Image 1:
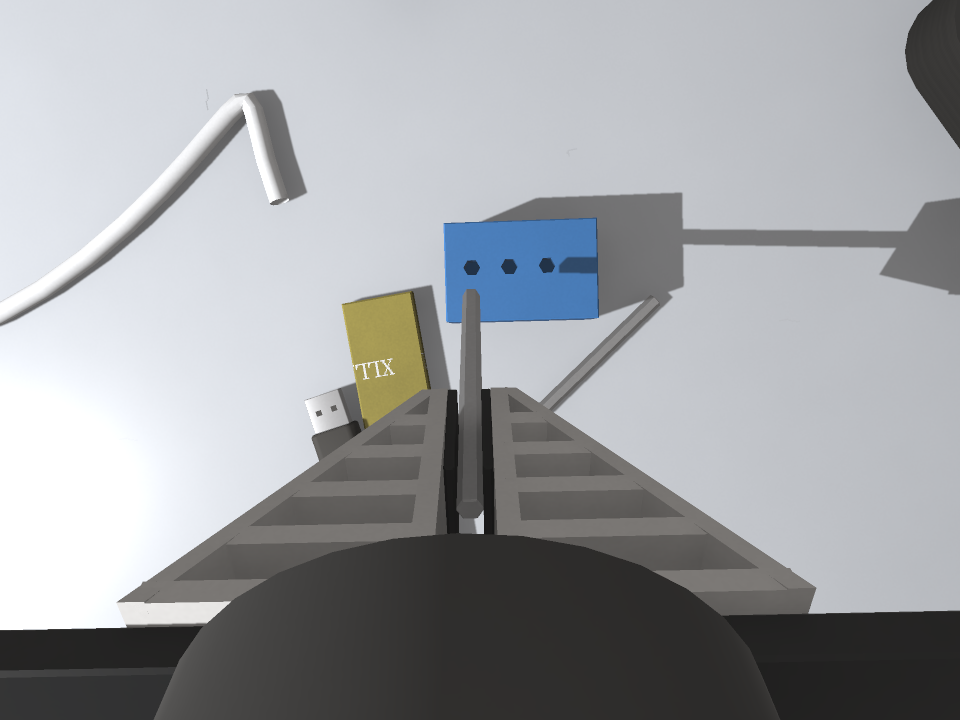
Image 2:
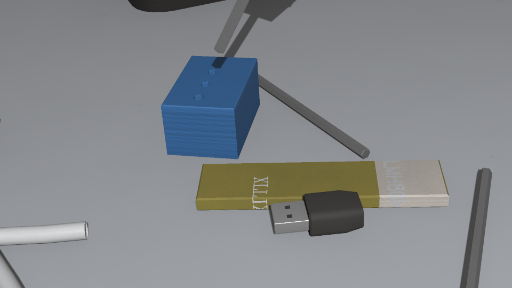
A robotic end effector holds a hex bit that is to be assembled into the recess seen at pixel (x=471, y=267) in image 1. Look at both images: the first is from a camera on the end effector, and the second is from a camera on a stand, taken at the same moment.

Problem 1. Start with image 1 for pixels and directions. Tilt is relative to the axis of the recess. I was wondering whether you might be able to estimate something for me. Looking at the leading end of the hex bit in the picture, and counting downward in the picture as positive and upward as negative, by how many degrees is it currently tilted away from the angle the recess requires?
-28°
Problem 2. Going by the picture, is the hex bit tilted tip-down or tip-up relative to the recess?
tip-up
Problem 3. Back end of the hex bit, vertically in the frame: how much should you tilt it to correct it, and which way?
28°, up
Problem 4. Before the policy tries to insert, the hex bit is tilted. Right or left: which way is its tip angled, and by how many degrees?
Left, 3 degrees
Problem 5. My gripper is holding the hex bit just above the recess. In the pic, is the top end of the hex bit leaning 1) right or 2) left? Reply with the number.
1
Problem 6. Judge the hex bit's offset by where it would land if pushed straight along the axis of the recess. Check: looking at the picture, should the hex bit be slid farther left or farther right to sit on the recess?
Farther left
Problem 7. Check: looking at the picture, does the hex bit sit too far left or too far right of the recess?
Too far right
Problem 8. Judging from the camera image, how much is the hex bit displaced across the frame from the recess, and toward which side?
1.0 mm toward the right
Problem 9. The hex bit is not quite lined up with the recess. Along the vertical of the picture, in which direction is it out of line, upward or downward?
Downward
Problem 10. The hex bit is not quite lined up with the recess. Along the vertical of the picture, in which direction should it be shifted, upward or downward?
Upward
